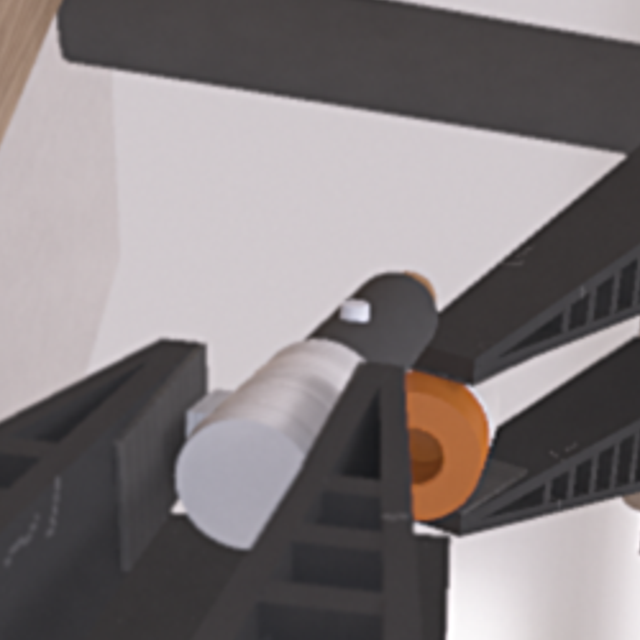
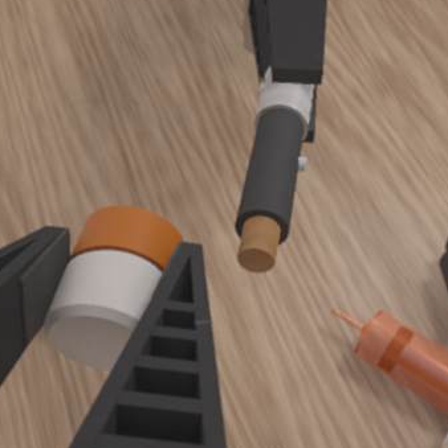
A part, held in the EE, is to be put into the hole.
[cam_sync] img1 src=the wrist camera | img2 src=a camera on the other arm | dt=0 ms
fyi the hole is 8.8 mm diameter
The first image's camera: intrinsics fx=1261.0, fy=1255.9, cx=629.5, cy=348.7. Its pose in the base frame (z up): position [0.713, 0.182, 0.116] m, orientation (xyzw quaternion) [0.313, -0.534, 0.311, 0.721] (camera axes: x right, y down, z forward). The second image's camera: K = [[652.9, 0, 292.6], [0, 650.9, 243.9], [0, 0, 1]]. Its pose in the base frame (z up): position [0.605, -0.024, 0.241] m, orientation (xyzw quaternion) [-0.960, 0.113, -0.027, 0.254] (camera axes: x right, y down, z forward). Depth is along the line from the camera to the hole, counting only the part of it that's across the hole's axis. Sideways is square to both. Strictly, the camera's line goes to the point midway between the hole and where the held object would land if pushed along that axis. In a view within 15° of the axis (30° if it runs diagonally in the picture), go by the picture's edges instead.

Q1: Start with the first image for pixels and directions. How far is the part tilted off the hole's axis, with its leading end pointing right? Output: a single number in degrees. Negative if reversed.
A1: 2
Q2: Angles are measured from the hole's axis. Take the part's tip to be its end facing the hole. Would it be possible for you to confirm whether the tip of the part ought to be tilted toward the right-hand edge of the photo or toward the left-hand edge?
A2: It ought to be tilted toward the left-hand edge.
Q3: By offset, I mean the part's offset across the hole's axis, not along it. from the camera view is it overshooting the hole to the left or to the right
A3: to the left
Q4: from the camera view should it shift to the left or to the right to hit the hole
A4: to the right
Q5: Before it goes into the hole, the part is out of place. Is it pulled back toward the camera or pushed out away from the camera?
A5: Pulled back
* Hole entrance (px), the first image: [412, 457]
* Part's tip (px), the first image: [409, 297]
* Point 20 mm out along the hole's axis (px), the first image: [383, 517]
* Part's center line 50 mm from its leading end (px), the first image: [303, 418]
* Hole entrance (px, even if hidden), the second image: [134, 241]
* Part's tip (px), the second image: [255, 261]
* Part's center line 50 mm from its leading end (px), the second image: [283, 113]
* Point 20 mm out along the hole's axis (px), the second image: [157, 172]
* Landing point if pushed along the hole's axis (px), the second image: [255, 262]
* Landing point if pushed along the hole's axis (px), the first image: [409, 296]
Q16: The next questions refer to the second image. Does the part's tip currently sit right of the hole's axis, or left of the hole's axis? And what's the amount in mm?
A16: Right, 24.0 mm
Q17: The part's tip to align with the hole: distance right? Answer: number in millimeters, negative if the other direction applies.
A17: -24.0
